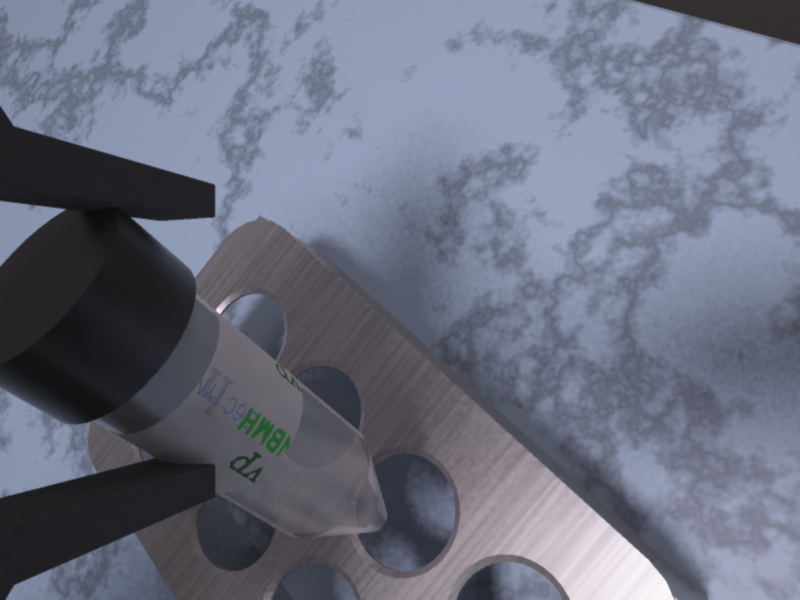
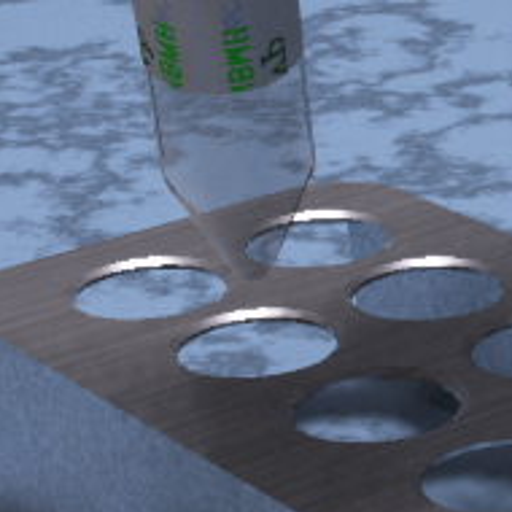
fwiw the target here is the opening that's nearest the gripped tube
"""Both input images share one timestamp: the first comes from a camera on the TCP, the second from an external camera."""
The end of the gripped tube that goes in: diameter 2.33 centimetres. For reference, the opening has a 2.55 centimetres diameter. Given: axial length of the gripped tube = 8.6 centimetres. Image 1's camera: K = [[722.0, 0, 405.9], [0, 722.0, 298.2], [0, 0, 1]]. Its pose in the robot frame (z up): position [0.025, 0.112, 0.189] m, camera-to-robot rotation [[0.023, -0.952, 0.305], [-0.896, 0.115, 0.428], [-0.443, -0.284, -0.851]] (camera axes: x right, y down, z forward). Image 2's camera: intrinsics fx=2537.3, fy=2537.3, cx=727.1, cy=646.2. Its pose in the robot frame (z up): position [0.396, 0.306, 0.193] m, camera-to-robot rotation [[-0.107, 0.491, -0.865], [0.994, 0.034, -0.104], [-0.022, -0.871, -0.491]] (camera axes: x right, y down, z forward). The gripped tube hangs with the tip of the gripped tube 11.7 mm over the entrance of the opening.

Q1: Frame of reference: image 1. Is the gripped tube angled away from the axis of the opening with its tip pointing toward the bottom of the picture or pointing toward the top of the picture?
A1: Down

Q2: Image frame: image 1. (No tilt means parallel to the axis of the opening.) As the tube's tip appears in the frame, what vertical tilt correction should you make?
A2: Tip tilted up

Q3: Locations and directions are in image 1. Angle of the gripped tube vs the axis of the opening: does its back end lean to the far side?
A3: Yes
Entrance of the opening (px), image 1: (401, 510)
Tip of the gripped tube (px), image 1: (375, 518)
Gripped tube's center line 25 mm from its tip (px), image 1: (305, 469)
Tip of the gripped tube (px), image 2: (253, 268)
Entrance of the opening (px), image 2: (256, 341)
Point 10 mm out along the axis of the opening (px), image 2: (249, 283)
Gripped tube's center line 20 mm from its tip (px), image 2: (239, 168)
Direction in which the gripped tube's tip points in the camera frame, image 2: [-0.04, 0.65, 0.76]
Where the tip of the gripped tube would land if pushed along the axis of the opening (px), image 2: (261, 337)
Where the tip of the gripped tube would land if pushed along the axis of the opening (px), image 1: (400, 519)

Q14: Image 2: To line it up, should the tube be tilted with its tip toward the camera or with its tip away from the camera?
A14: Tilt it 20° with its tip toward the camera.

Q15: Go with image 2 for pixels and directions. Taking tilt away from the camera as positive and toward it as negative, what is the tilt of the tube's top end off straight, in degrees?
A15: -20°
